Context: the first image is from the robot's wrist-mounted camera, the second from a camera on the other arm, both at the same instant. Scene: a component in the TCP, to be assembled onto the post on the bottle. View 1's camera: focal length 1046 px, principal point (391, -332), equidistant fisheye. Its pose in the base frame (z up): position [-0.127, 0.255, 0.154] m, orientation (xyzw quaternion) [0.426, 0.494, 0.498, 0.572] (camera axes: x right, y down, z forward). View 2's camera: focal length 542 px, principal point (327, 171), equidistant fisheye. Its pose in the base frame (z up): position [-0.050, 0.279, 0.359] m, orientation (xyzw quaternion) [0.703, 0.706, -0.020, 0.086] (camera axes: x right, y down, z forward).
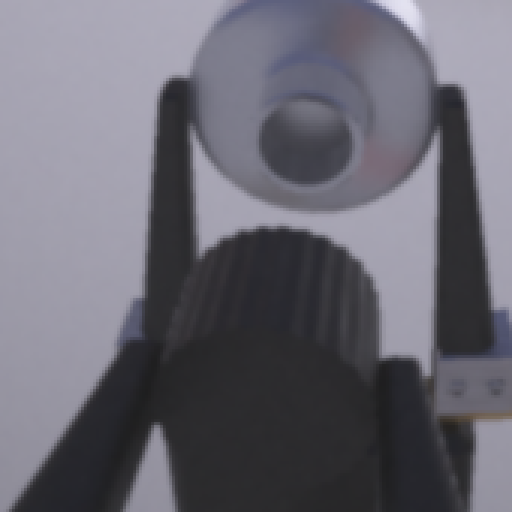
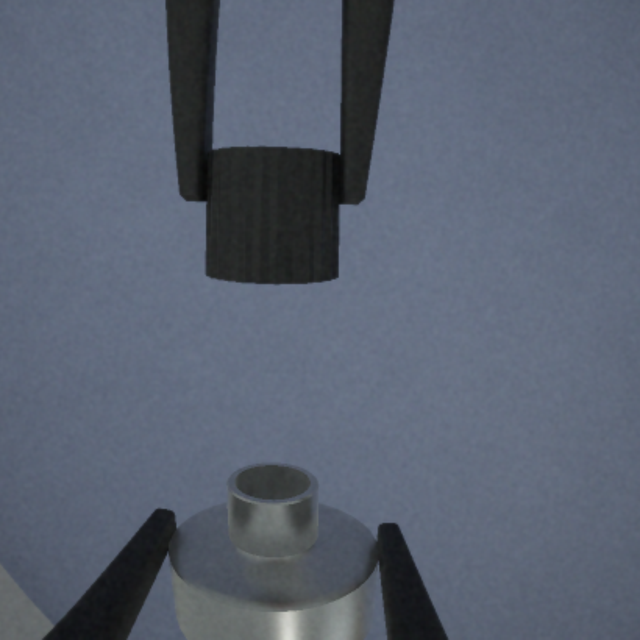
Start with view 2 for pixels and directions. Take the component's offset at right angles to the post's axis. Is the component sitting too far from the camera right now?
No
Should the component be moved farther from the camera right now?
Yes
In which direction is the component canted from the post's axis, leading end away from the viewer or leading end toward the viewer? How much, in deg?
0°
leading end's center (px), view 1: (282, 305)
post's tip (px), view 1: (305, 144)
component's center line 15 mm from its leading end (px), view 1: (271, 369)
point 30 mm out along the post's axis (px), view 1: (291, 225)
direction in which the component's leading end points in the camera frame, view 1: [0.00, 0.02, 1.00]
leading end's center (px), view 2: (272, 275)
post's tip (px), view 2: (272, 481)
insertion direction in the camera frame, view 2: [-0.02, 1.00, -0.07]
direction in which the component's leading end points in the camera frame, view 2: [-0.02, 1.00, -0.07]
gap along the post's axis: 47.8 mm
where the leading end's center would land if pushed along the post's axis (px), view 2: (271, 488)
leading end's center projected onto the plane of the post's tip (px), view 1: (306, 159)
